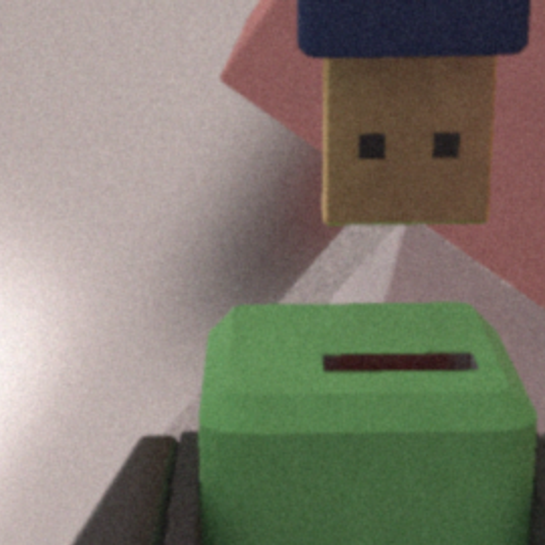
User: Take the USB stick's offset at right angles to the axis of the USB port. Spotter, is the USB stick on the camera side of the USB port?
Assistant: Yes
